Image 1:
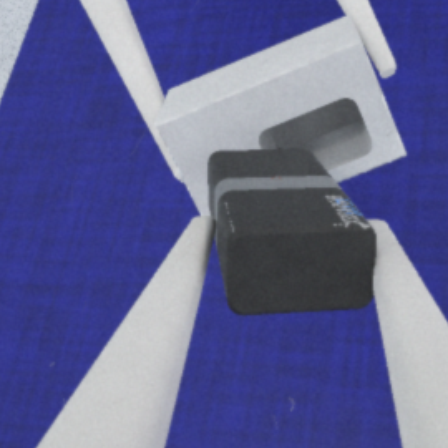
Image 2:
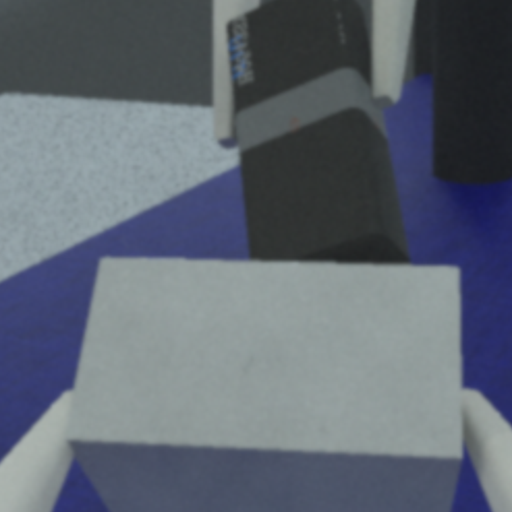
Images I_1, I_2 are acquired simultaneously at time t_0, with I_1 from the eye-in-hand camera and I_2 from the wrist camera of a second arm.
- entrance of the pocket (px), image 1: x=315, y=142
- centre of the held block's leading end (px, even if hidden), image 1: x=261, y=180
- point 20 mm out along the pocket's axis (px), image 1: x=320, y=177
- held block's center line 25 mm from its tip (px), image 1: x=277, y=216
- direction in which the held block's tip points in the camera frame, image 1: [-0.17, -0.23, 0.96]
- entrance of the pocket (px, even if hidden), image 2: x=241, y=323
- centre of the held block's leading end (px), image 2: x=331, y=276
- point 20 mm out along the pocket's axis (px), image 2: x=254, y=214
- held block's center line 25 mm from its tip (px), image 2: x=312, y=143
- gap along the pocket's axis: 8.7 mm
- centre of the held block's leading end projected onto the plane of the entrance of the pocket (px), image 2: x=328, y=326
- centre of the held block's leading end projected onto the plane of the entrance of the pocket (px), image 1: x=261, y=165
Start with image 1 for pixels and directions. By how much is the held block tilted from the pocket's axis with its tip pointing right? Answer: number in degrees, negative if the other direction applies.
-8
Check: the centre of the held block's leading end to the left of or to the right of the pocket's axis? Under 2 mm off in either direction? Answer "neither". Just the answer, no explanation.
left
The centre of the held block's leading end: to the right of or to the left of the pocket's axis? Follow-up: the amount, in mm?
12.1 mm left
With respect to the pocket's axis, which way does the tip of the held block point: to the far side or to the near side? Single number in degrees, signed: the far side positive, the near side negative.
7
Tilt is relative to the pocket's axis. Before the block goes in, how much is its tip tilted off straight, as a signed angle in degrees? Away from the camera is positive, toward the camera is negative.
+7°
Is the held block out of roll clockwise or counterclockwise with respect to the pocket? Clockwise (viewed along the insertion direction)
clockwise
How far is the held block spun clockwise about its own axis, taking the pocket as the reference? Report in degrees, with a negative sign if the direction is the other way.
24
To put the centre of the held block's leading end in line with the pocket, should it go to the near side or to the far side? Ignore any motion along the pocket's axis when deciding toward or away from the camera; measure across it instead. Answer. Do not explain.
near side
